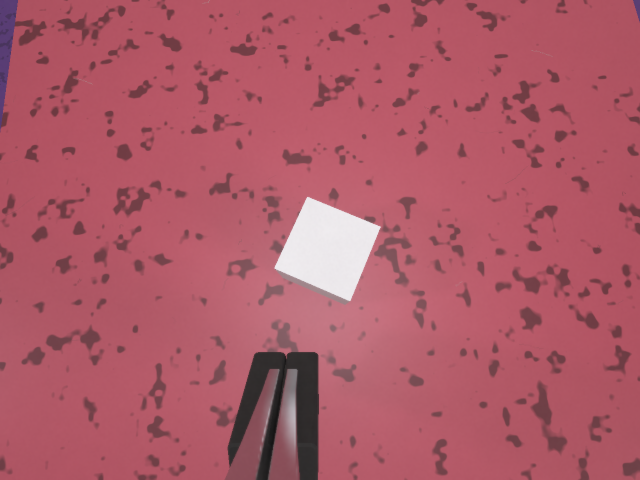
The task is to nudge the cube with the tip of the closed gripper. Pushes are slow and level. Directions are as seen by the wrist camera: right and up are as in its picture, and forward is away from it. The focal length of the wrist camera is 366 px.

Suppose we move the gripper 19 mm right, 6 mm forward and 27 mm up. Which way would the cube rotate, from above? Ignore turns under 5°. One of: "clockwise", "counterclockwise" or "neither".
counterclockwise

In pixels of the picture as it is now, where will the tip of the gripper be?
(351, 285)

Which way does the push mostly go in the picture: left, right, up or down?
up

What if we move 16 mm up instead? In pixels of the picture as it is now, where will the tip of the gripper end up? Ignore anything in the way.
(287, 325)

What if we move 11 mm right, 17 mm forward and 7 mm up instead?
(325, 339)
